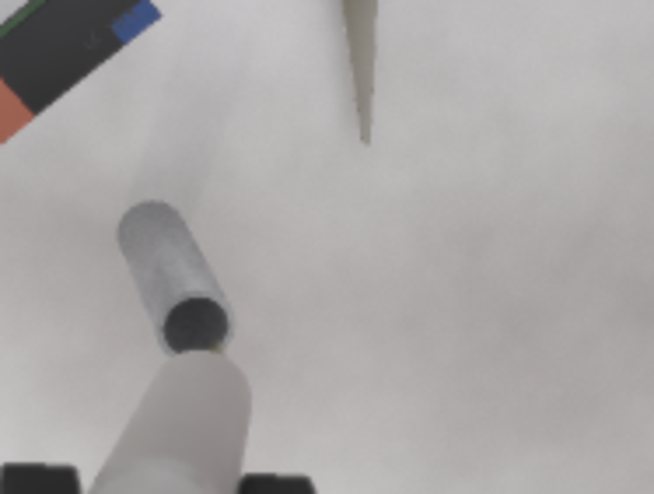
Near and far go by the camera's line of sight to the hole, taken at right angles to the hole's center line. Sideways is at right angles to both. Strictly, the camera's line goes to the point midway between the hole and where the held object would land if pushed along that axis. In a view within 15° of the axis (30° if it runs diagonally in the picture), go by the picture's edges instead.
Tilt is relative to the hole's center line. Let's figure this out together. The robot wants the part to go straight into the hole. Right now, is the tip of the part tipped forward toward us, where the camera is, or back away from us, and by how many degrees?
Back away from us, 24 degrees.

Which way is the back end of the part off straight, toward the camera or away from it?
Toward the camera, by 24°.

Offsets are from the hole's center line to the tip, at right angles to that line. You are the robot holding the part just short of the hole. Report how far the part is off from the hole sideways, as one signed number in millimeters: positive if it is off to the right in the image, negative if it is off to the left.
+2.7 mm

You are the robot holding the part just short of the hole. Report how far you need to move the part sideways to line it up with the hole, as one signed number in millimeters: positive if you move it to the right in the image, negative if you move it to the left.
-2.7 mm

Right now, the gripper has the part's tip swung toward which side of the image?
Right

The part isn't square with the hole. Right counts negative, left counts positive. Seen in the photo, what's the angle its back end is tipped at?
8°
